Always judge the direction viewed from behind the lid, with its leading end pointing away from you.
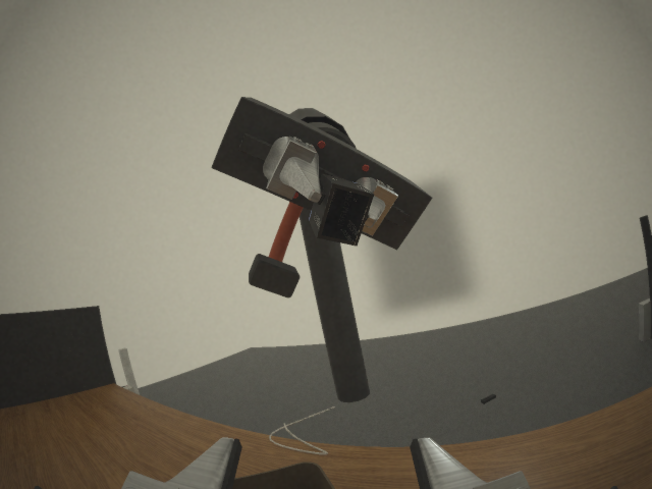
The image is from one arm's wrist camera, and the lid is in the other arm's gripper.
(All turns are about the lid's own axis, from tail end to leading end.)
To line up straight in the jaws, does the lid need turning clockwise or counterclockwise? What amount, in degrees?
11.3° counterclockwise
